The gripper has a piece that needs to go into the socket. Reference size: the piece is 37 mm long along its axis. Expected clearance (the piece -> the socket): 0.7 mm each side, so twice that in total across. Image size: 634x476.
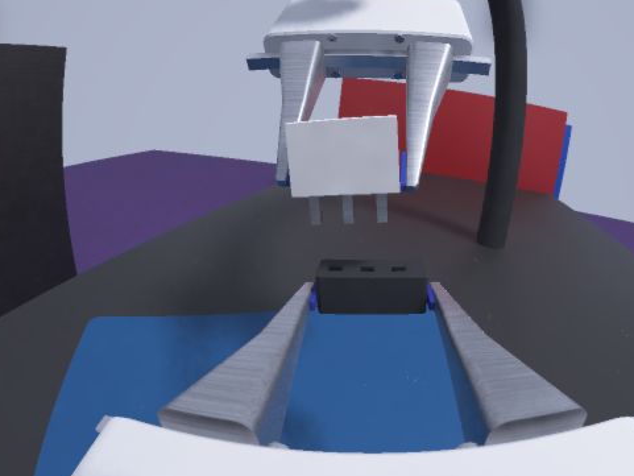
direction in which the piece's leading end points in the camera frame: [0.05, 0.96, 0.28]
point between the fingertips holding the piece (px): (344,186)
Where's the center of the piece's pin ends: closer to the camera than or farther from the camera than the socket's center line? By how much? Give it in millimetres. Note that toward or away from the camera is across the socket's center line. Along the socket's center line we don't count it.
closer, 1.3 mm
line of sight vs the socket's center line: 66°
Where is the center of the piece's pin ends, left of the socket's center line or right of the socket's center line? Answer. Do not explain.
left
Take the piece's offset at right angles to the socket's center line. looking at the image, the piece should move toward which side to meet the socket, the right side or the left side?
the right side
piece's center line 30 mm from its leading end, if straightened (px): (348,138)
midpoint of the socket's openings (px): (366,267)
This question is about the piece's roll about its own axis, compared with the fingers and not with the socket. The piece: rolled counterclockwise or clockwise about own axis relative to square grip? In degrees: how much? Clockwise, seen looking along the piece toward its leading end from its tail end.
0°
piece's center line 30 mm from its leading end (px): (343,138)
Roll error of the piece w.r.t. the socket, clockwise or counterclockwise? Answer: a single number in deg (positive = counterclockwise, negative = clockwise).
-4
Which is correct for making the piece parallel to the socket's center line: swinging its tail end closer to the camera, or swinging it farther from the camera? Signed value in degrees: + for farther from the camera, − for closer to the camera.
0
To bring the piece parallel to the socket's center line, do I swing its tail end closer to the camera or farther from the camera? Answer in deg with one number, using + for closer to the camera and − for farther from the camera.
0
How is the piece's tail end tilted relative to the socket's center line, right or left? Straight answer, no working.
left
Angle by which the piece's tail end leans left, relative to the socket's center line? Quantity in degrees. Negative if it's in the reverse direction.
3
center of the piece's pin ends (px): (349,222)
